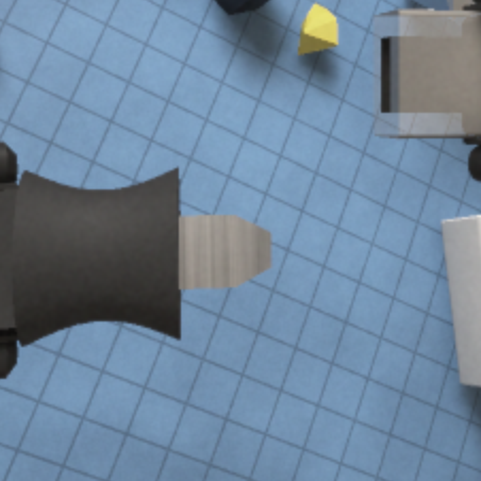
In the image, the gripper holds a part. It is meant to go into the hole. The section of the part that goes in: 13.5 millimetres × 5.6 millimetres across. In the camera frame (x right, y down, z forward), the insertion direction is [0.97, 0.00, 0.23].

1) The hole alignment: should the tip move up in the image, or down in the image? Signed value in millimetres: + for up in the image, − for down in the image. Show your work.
Tip at [270, 249], hole at [385, 74]
Gap along the axis ≈ 21.1 mm
Pushed straight in, it lands at [376, 245]
Its miss has a component of 170.7 px down in the image
Scale that way ≈ 5.2 px/mm
Offset = 170.7 / 5.2 = 32.8 mm
So: 32.8

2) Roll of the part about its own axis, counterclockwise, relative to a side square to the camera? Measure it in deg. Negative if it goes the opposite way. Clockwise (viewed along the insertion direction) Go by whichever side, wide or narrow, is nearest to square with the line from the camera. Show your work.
Across its tip, its midline runs from [270, 232] to [271, 267]
Square to the camera, that would run from [270, 232] to [271, 267]
So it's rolled about 0°
So: 0

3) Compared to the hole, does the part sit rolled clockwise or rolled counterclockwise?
counterclockwise

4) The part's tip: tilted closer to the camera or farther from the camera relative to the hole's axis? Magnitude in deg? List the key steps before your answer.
If it were straight, the part would be seen about 79° from end-on
It's seen about 86° from end-on
Its back end leans 86 - 79 = 7° farther from the camera, so its tip points closer to the camera
So: closer, 7 deg

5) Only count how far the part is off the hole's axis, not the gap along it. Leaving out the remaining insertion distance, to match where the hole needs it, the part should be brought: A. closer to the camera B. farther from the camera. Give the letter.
A

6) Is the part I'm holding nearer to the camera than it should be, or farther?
It's farther than it should be.

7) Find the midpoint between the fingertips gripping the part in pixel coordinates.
[15, 256]

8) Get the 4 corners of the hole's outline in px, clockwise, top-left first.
[380, 38], [391, 36], [391, 112], [380, 112]

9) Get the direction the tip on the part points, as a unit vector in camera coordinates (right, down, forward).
[1.00, -0.02, 0.10]

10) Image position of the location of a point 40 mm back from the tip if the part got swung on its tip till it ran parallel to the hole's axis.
[54, 257]

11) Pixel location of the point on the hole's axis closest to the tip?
[276, 74]
